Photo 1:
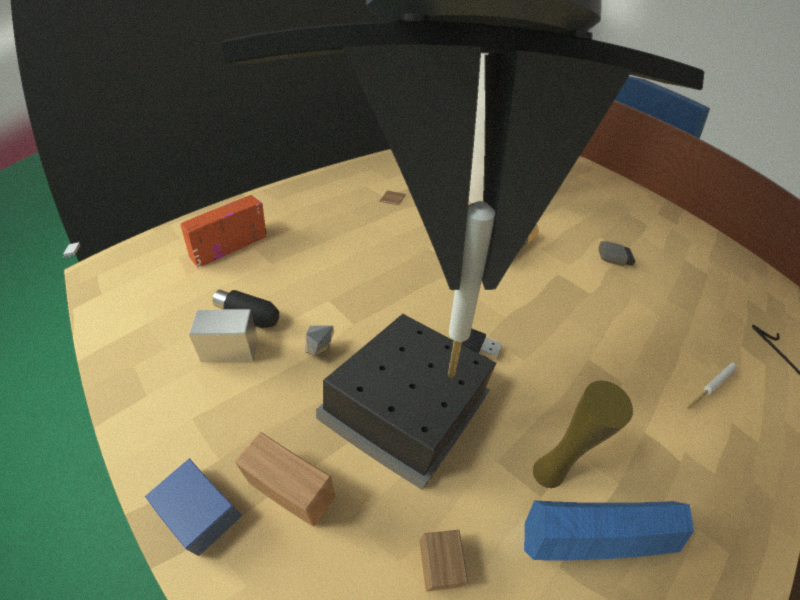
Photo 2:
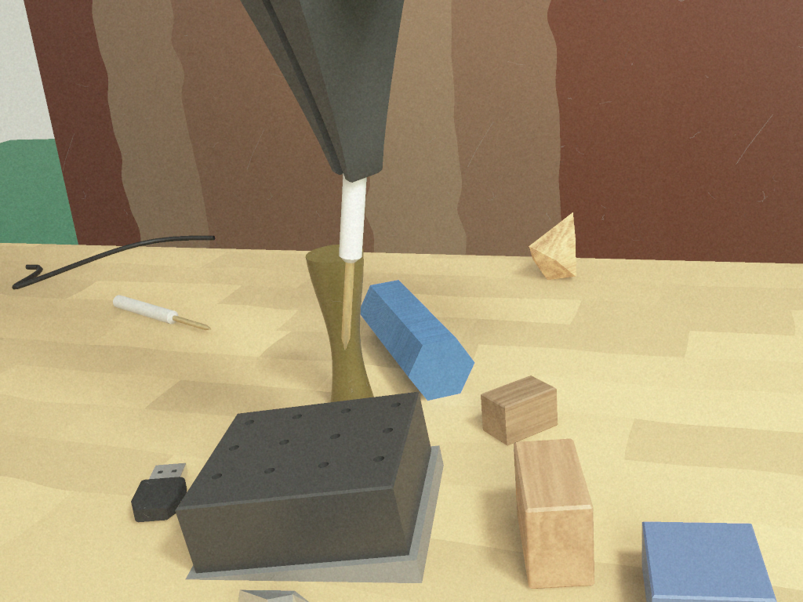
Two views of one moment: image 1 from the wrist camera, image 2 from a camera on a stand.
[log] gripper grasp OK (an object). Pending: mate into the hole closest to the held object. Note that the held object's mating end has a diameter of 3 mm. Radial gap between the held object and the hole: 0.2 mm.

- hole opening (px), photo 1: [444, 404]
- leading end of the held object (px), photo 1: [450, 378]
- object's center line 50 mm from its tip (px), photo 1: [464, 304]
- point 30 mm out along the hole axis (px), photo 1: [459, 361]
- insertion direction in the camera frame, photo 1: [-0.14, 0.80, 0.58]
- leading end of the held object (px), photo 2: [345, 349]
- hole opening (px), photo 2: [345, 410]
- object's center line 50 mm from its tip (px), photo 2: [352, 210]
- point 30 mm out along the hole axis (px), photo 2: [326, 333]
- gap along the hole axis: 23.4 mm
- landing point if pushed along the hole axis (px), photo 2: [359, 409]
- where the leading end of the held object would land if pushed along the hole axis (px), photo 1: [439, 411]

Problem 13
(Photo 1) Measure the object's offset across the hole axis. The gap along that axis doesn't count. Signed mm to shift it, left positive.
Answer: -1.4 mm

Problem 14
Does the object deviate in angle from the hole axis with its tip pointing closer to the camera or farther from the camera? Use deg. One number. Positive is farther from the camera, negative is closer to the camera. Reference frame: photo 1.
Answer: +16

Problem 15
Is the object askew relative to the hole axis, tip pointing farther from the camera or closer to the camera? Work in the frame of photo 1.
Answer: farther

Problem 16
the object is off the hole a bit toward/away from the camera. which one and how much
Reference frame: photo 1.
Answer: toward, 4.9 mm

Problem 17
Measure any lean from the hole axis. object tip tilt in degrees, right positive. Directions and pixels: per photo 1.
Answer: 4

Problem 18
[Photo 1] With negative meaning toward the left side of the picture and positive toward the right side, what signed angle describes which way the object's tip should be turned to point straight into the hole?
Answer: -4°

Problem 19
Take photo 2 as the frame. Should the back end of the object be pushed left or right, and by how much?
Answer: Left, 15°

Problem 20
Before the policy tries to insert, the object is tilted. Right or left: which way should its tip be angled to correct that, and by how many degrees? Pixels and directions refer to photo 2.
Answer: Right, 15 degrees
